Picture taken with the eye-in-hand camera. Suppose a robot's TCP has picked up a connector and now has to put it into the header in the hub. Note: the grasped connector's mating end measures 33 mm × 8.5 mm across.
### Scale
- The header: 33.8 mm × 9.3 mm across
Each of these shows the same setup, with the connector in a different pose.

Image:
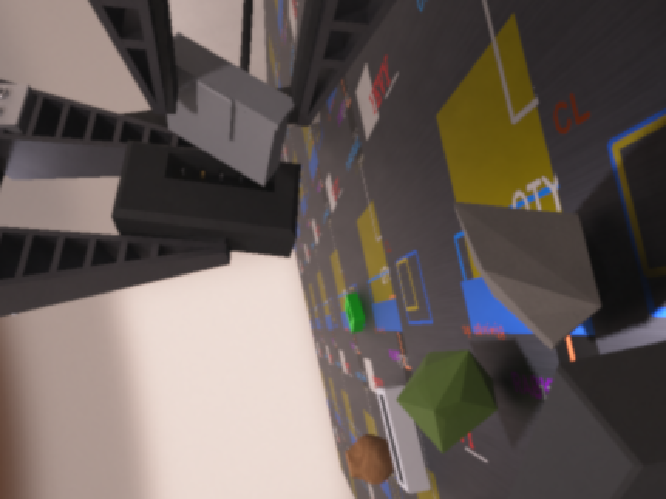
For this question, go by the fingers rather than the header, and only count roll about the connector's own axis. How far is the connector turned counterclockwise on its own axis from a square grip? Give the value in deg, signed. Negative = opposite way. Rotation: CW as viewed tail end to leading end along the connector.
-31
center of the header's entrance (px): [221, 172]
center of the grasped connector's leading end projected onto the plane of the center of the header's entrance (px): [223, 164]

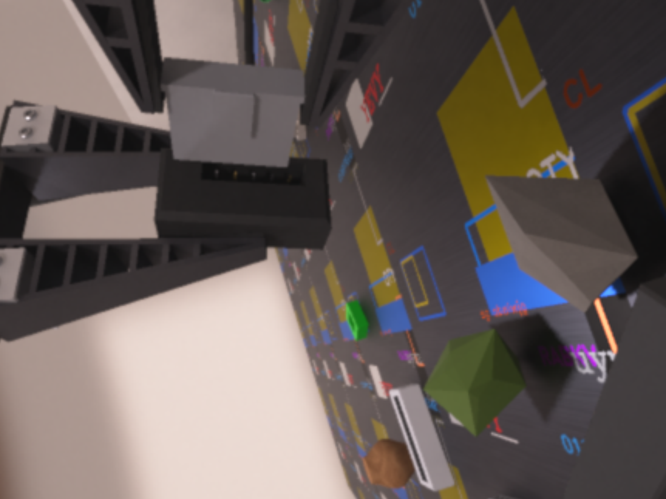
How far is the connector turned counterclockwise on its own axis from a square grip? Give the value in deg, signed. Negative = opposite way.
0
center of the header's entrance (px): [254, 171]
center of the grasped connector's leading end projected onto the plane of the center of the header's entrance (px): [230, 176]

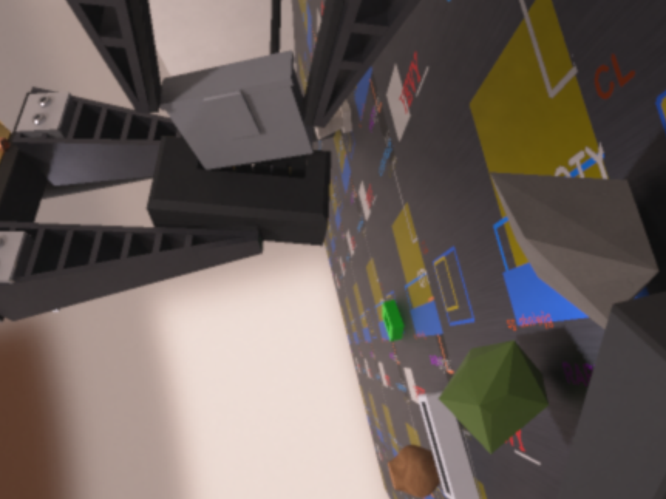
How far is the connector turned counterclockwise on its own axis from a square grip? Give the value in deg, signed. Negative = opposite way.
-3
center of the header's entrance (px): [252, 161]
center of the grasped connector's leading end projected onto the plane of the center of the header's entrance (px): [259, 167]

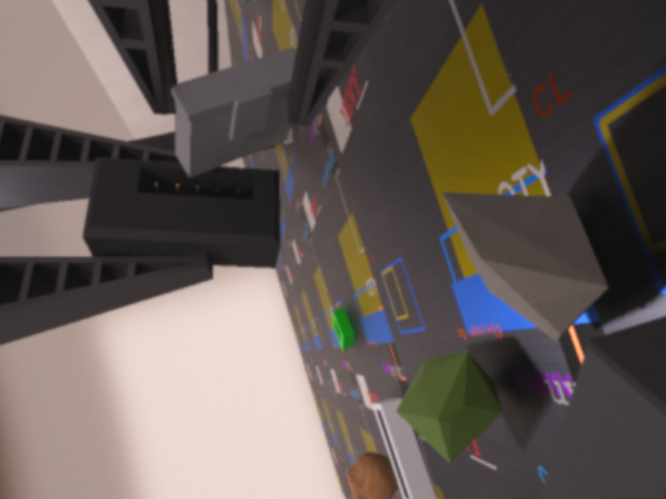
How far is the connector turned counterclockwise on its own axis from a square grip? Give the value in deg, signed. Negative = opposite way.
31
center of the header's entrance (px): [197, 183]
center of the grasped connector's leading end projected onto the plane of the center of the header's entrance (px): [232, 158]

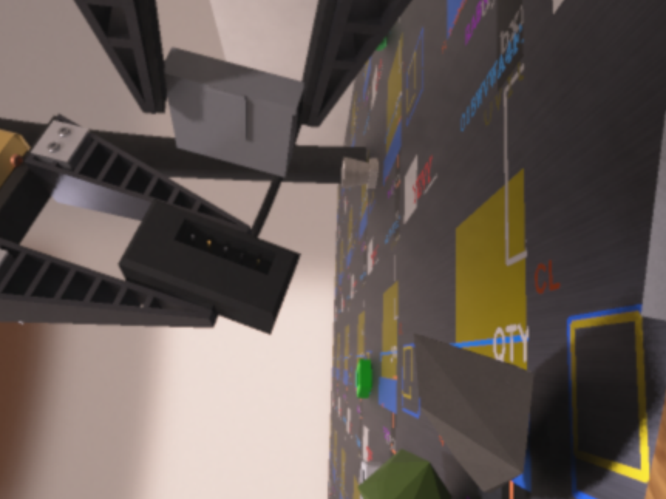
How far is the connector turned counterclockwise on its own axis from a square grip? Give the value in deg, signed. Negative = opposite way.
-16
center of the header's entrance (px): [225, 246]
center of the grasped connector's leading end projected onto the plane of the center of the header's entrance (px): [232, 203]

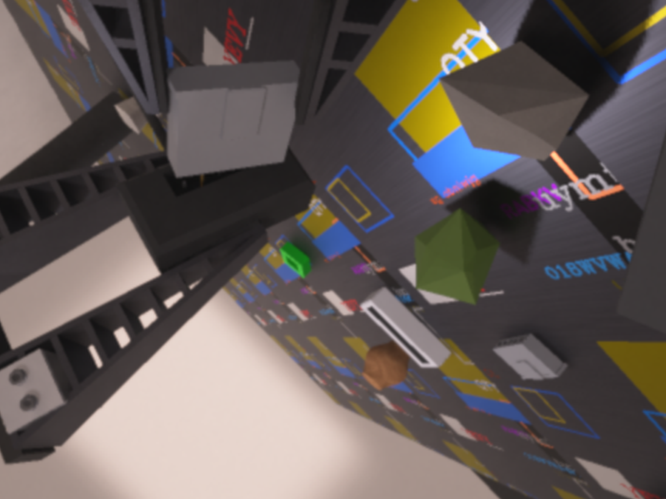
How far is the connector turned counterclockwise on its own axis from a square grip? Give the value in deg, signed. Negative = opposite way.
22
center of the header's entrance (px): [219, 165]
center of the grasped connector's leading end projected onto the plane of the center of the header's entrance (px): [226, 175]

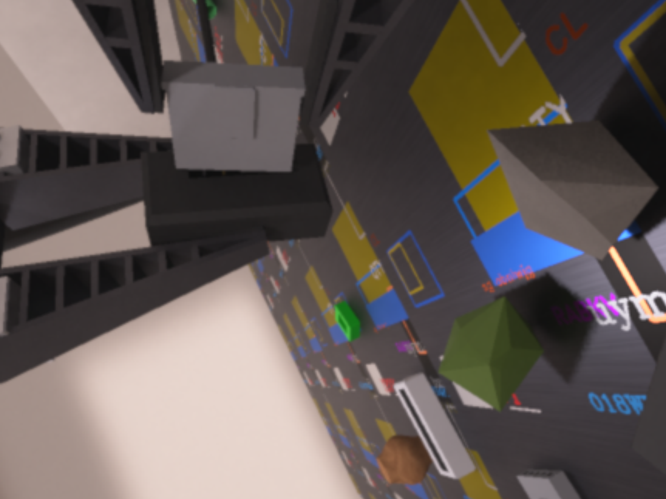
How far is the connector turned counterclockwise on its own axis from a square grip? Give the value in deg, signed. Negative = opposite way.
1
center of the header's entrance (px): [243, 163]
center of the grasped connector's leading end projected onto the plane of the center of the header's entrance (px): [234, 170]

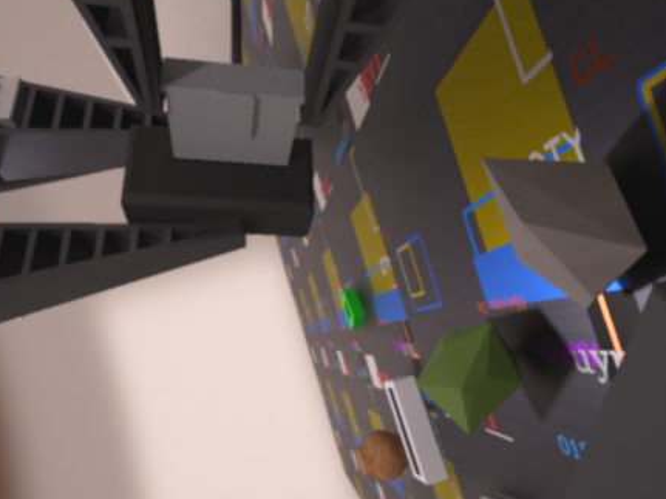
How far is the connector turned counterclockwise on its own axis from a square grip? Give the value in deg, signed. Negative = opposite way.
0
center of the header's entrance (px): [231, 150]
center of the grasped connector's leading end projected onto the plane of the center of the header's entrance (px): [231, 150]
